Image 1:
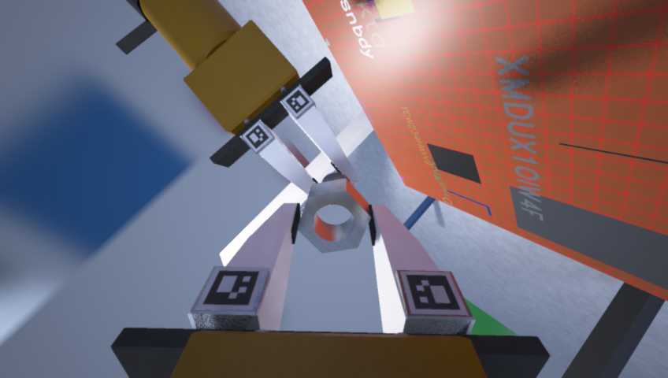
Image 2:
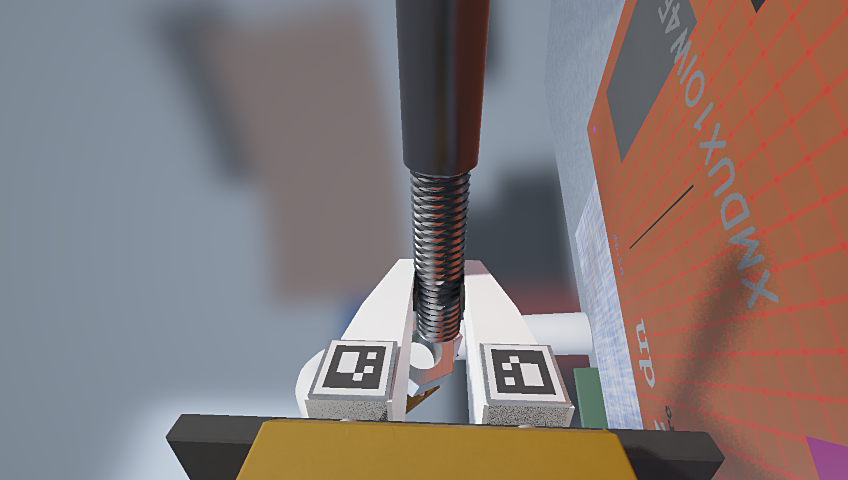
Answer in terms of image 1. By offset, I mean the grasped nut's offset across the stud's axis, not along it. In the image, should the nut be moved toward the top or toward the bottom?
Top
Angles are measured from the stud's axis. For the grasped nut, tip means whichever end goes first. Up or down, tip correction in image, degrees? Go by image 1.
Down 20.6°
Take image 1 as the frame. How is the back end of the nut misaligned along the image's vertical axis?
Tilted down
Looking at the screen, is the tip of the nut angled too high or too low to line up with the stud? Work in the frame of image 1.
Too high
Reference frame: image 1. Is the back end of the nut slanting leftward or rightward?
It slants leftward.
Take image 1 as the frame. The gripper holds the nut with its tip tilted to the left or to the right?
The tip is tilted to the right.
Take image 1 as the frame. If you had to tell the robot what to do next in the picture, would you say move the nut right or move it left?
I'd say move it right.
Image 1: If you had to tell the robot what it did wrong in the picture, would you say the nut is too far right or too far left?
I'd say it's too far left.
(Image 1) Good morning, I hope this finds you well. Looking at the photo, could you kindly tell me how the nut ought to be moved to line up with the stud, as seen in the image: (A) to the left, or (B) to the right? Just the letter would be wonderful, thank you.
B
